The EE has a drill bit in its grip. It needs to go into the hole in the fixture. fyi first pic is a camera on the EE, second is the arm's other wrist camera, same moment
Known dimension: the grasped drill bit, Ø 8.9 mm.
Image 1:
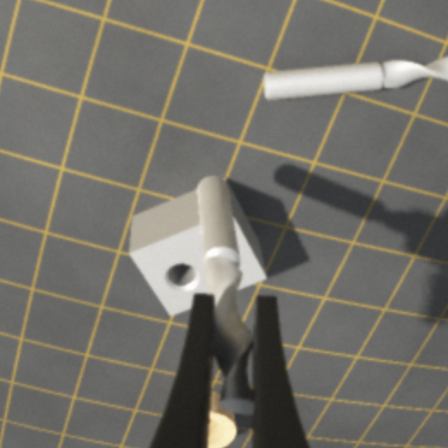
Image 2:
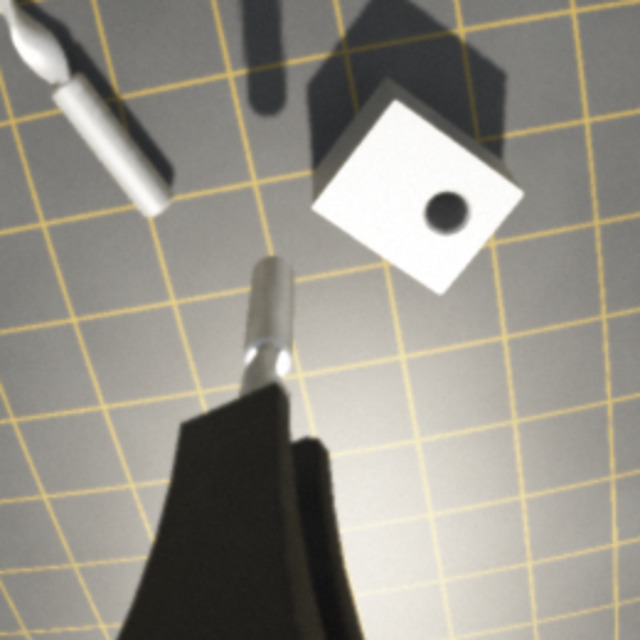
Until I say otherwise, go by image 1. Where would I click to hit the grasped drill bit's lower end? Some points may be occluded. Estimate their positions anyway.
[212, 187]

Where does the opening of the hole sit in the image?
[182, 277]

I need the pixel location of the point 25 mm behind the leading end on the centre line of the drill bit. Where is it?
[218, 235]

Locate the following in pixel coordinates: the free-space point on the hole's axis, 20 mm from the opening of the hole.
[184, 316]

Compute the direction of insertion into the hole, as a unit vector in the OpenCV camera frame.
[-0.10, -0.37, 0.92]

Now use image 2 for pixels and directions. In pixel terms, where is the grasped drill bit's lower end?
[273, 273]

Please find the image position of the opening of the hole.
[447, 212]

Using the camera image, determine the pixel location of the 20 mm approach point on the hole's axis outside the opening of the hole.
[461, 249]

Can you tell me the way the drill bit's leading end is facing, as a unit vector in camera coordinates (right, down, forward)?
[-0.02, -0.35, 0.93]

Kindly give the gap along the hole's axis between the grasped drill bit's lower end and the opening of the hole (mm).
8.0 mm

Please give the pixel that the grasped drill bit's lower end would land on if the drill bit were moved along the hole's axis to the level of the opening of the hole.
[274, 258]

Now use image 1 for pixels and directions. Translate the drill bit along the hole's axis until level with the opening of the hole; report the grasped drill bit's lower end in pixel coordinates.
[211, 174]

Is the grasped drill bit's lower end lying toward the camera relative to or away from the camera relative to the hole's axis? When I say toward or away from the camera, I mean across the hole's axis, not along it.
toward

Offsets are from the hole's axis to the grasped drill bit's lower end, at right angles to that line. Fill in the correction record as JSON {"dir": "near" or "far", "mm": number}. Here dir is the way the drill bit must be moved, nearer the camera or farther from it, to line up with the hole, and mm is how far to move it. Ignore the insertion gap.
{"dir": "far", "mm": 37.4}

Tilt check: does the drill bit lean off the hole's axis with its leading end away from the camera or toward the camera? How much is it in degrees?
0 degrees

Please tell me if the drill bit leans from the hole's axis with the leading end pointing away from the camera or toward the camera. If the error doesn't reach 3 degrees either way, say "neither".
neither
